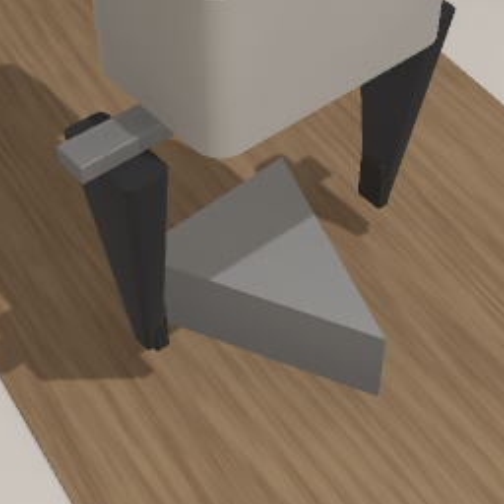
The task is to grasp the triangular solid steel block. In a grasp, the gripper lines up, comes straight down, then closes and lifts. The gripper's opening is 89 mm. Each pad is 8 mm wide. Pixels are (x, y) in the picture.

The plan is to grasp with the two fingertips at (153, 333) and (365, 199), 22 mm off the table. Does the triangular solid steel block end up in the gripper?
Yes
